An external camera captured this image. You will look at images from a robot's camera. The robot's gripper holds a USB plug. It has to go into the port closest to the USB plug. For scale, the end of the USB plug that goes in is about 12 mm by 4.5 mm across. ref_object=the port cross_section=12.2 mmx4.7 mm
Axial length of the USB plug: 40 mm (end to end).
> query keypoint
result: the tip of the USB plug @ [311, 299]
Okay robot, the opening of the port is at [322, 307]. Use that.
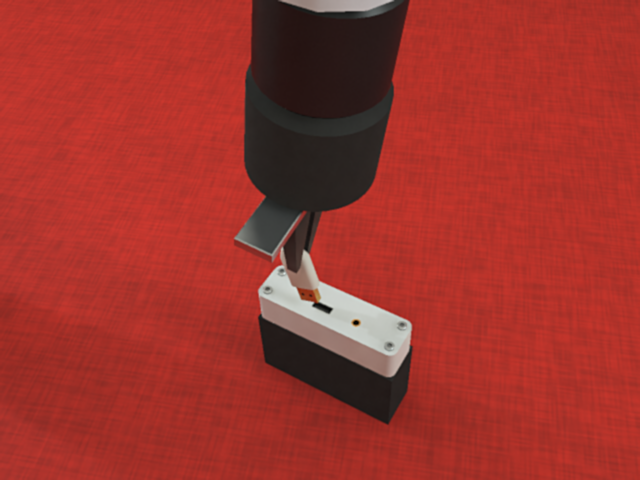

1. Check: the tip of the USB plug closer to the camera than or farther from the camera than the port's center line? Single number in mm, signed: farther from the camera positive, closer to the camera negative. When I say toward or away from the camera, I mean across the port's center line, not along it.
0.4
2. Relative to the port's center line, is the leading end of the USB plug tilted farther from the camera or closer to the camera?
closer
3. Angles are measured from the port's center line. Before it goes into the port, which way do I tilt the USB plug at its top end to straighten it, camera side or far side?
Camera side
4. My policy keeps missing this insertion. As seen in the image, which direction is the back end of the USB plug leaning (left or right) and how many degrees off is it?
Left, 13 degrees
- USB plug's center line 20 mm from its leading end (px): [301, 274]
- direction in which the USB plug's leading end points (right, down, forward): [0.27, 0.75, 0.60]
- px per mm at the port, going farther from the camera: 1.3
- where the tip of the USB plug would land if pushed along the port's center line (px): [311, 307]
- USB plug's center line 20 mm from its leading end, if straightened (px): [309, 277]
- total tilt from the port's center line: 17 degrees
